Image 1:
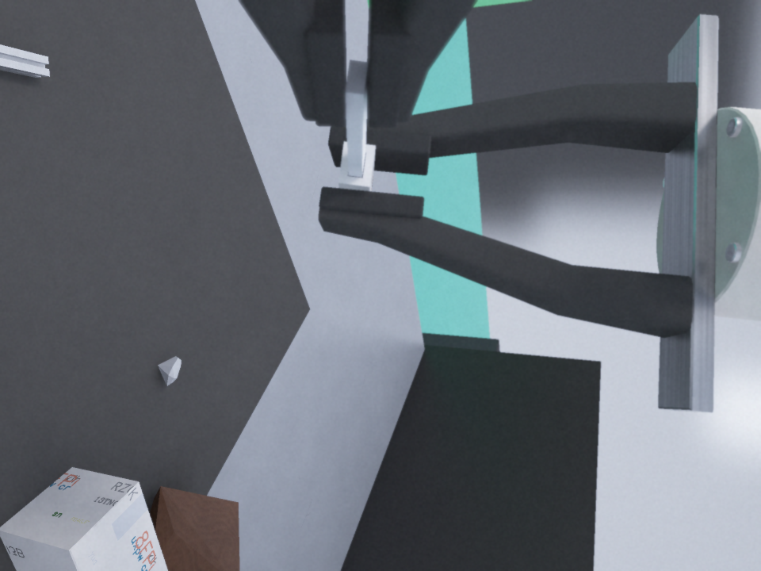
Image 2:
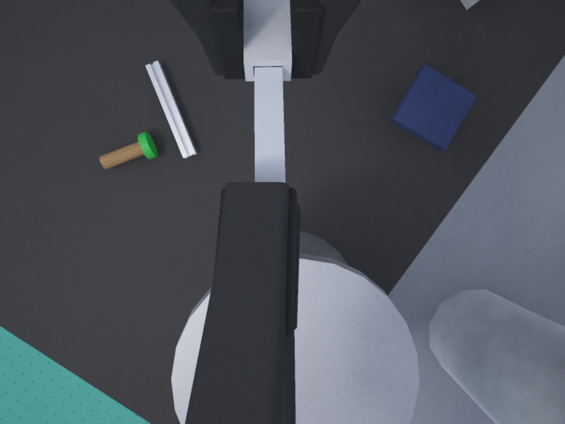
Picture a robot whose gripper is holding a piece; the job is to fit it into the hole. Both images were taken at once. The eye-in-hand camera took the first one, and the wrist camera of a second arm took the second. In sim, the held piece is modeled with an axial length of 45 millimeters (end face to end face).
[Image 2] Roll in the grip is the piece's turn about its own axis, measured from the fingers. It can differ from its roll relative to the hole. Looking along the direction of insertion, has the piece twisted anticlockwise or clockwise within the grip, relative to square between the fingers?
clockwise
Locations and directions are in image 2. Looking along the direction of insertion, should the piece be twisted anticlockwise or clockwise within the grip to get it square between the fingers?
anticlockwise
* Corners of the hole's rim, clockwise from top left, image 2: (253, 66), (282, 66), (282, 75), (253, 76)
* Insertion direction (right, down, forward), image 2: [-0.03, -0.96, 0.29]
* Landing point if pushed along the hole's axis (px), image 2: (268, 71)
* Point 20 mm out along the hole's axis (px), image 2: (269, 139)
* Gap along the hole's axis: 0.2 mm
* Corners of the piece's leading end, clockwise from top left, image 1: (351, 151), (365, 153), (362, 177), (348, 175)
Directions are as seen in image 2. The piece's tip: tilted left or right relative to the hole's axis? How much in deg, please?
0 deg
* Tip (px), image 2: (268, 71)
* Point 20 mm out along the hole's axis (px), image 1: (356, 132)
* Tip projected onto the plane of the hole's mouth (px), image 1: (356, 164)
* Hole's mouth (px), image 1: (357, 164)
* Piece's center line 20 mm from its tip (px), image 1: (356, 132)
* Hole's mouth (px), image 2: (268, 71)
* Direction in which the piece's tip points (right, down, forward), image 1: [-0.04, 0.18, 0.98]
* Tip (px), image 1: (356, 164)
